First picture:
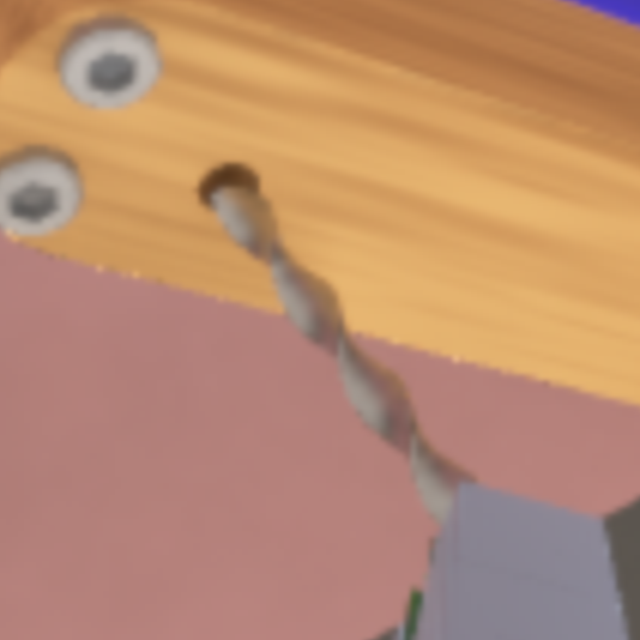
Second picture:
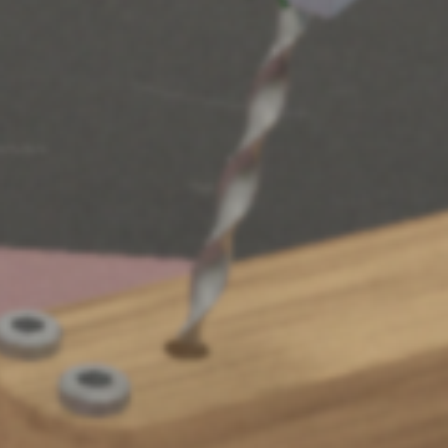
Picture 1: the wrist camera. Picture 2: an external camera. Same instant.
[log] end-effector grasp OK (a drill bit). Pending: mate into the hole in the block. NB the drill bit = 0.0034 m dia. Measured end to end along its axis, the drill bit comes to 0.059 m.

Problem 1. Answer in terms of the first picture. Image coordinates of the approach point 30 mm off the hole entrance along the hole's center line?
(304, 539)
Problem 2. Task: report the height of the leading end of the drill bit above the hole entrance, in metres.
0.0008
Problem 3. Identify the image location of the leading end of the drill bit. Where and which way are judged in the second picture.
(188, 341)
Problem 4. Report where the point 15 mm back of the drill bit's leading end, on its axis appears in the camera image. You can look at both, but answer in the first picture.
(346, 351)
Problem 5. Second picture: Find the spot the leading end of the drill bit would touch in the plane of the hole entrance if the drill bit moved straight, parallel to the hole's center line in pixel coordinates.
(187, 349)
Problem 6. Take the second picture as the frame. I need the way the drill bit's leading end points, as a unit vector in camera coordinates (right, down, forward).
[-0.31, 0.95, -0.01]
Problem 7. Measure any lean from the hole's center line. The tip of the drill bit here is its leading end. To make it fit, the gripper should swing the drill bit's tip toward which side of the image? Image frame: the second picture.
Right
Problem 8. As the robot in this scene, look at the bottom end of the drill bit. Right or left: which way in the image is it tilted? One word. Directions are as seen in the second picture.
left
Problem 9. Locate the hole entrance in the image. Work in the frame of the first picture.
(229, 187)
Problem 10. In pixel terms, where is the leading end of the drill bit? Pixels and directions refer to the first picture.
(232, 194)
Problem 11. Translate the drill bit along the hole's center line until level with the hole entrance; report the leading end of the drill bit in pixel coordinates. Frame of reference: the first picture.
(231, 187)
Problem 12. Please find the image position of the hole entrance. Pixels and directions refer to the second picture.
(186, 349)
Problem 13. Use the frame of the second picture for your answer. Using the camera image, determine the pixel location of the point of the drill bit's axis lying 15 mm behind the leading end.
(240, 180)
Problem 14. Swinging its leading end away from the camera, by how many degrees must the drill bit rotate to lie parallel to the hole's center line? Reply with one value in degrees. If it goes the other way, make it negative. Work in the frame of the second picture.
15.7
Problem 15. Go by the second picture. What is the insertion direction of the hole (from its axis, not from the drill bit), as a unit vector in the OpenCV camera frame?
[-0.04, 0.97, 0.24]
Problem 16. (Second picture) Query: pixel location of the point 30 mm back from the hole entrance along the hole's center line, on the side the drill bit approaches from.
(207, 32)
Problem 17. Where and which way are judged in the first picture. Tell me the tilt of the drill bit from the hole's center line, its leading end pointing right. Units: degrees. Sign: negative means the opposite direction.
-18.7
